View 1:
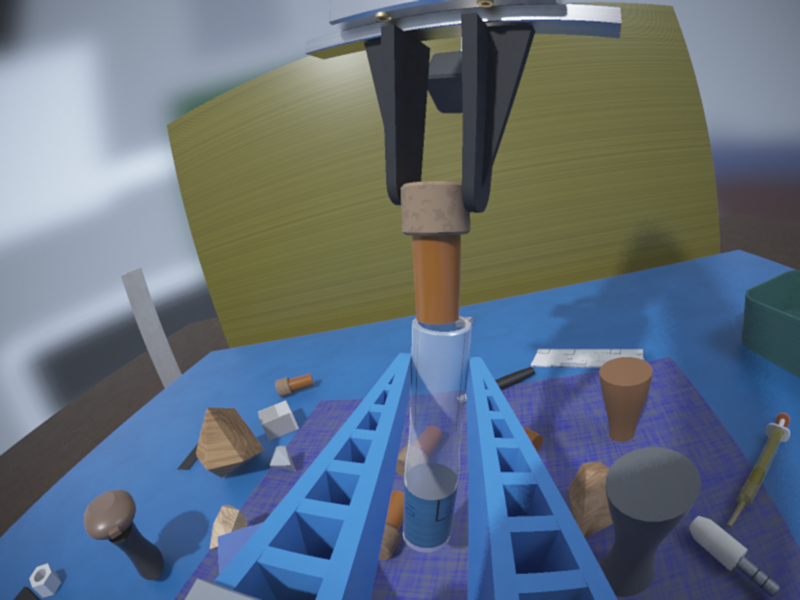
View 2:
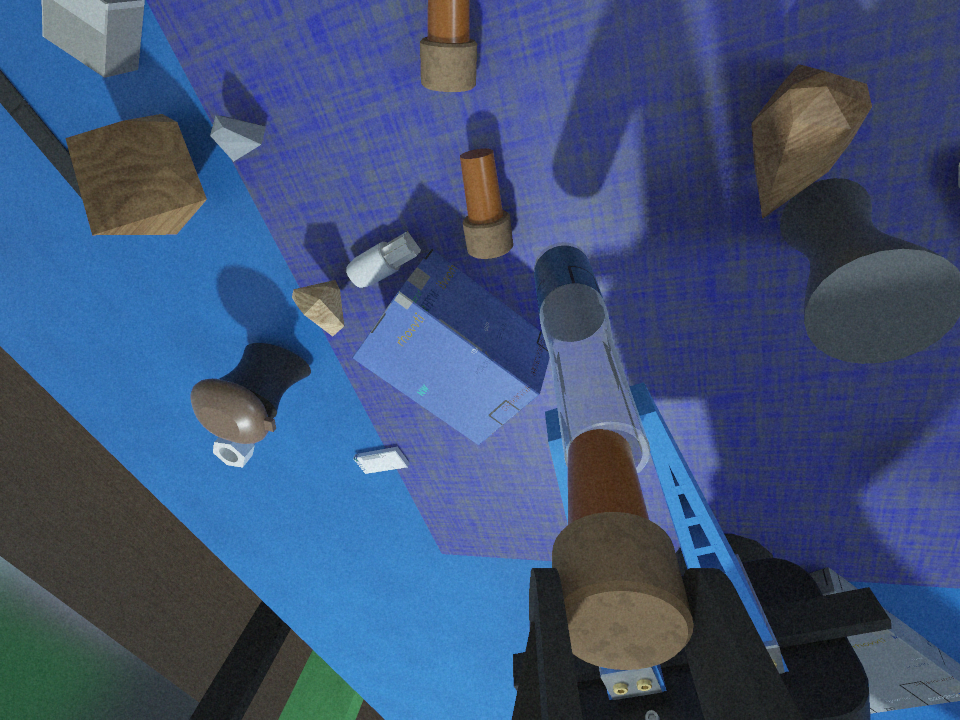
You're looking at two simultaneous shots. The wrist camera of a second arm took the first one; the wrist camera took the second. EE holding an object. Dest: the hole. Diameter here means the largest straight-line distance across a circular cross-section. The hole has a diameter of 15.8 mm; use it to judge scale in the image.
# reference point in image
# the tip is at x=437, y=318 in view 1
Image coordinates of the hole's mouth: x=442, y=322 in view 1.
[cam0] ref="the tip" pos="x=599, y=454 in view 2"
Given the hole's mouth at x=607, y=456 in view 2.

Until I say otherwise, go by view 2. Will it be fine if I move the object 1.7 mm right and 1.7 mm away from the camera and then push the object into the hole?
Not yet. Tilt the object's tail end 3° right and 4° away from the camera, pivoting on its tip. Then make that move, and guide it straight in.
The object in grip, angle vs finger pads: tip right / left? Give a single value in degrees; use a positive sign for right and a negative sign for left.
+7
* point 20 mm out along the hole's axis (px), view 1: x=444, y=262
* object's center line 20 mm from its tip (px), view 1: x=436, y=257
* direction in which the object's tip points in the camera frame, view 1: [0.03, 0.97, 0.22]
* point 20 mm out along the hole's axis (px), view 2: x=624, y=525
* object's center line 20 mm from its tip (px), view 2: x=607, y=520
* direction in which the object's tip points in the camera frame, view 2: [0.11, -0.49, 0.87]
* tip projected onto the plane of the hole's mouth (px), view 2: x=598, y=452
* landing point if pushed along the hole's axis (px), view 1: x=437, y=320
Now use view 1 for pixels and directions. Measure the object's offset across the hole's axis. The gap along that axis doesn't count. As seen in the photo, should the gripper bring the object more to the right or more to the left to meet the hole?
It should bring it more to the right.
